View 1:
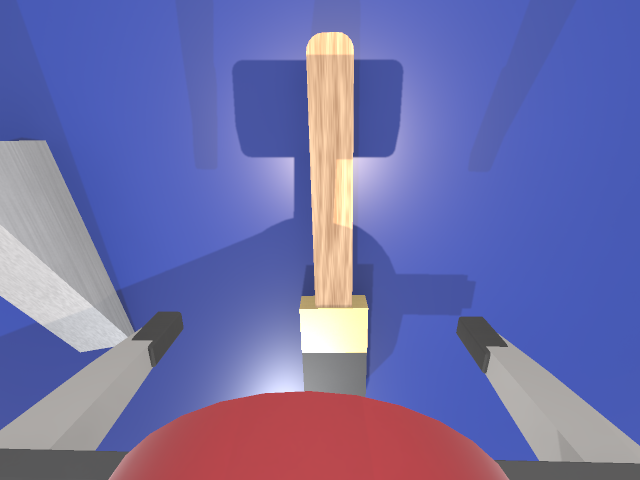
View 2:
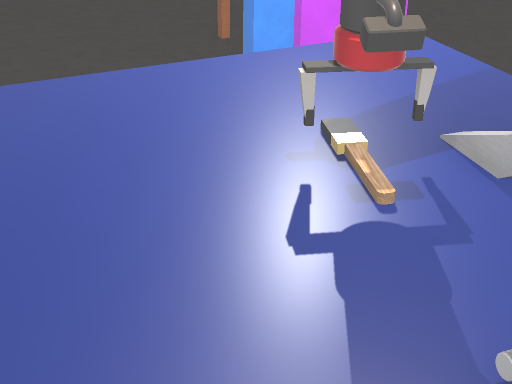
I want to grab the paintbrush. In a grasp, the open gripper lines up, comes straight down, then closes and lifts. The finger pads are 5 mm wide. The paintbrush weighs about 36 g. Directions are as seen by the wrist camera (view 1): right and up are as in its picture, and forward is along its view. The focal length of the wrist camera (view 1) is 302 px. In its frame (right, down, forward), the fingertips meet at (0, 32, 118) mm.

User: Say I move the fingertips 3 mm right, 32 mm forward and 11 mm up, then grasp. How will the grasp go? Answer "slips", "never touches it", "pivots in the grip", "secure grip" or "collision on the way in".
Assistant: secure grip

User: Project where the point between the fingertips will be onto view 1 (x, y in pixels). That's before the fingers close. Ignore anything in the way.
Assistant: (326, 282)

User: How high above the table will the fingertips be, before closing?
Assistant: 6 mm

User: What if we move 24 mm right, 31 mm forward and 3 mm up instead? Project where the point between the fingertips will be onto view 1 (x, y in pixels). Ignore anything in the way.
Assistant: (367, 300)

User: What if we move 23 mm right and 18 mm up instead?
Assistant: (377, 277)
